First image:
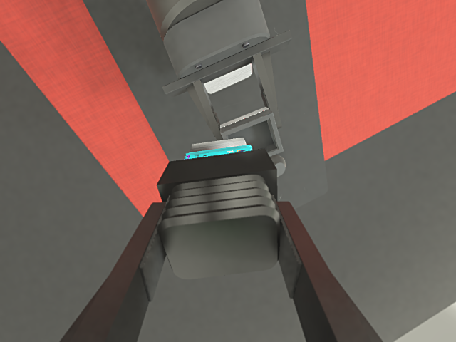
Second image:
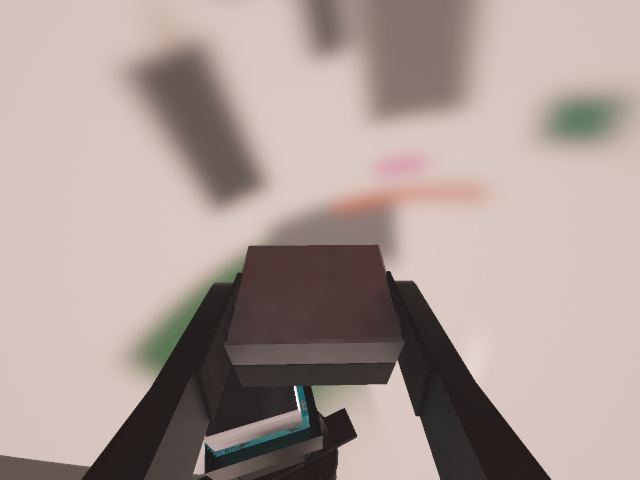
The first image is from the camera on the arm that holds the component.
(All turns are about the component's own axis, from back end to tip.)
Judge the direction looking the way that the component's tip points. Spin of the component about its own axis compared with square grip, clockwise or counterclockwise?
Counterclockwise
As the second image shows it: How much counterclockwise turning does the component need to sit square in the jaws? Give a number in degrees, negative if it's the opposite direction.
8
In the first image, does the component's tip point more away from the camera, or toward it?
Away
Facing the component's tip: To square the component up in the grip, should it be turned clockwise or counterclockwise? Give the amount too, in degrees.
8 deg counterclockwise
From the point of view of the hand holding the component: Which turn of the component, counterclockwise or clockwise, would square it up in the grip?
Clockwise
